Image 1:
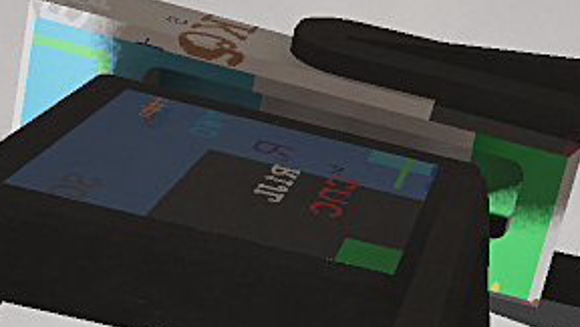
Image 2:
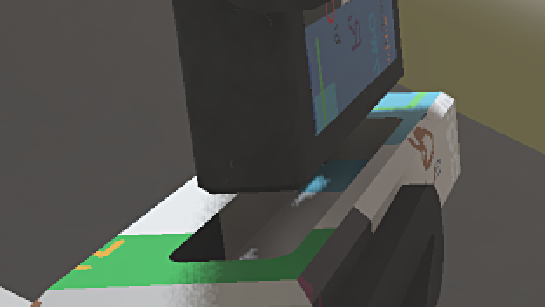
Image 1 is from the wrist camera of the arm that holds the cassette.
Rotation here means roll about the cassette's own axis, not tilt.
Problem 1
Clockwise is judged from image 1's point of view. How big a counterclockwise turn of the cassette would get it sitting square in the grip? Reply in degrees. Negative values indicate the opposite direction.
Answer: 14
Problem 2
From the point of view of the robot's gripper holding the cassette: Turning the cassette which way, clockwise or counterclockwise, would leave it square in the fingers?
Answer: counterclockwise
